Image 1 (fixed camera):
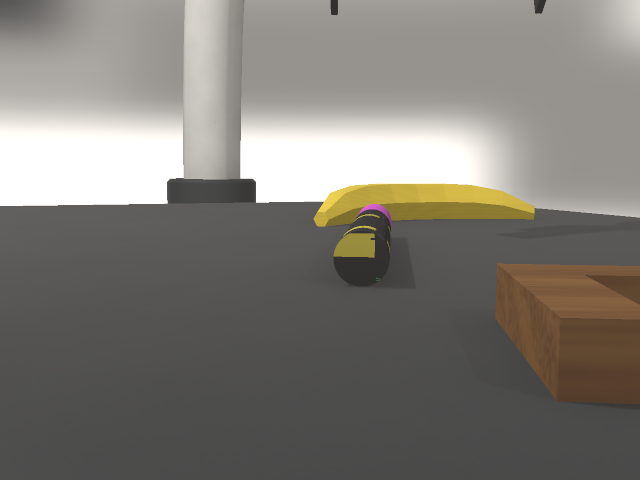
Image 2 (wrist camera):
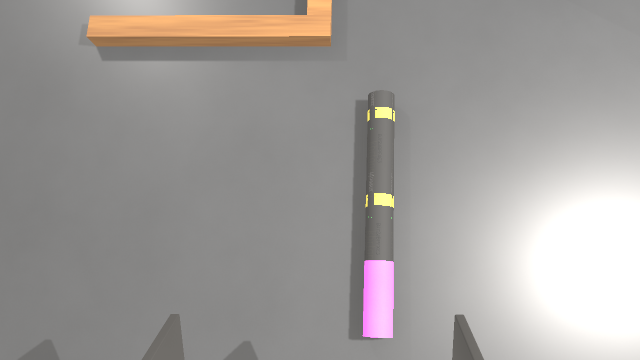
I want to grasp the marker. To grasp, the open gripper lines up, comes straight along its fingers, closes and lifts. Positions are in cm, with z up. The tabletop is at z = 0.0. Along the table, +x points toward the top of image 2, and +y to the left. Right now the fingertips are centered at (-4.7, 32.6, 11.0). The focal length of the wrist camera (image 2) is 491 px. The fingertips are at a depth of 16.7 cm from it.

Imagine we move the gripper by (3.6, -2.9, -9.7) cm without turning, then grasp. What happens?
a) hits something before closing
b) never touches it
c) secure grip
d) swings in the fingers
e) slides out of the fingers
c

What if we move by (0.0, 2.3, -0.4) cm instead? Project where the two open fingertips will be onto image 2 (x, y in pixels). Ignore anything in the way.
(124, 338) and (384, 340)
